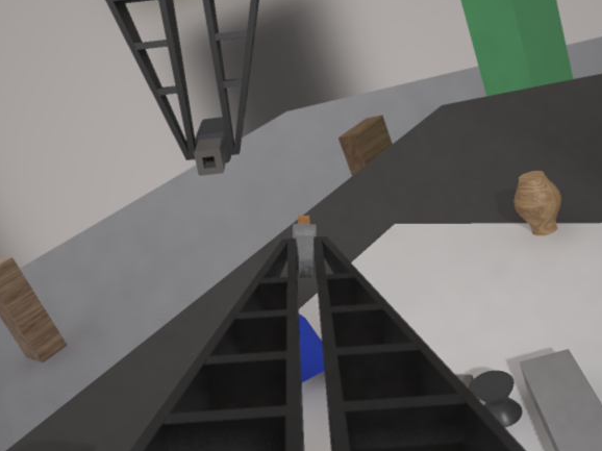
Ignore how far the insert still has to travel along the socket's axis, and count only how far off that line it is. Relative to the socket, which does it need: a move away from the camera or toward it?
toward
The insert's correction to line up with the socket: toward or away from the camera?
Toward
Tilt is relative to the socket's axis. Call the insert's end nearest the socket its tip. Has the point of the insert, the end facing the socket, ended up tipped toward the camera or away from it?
Away from it
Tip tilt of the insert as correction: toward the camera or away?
As correction, the tip should be tilted 8.9° toward the camera.
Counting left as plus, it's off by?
-33.5 mm
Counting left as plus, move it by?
33.5 mm
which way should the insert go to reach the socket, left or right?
left
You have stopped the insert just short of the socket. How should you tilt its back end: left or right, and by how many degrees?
Right, 2.6°
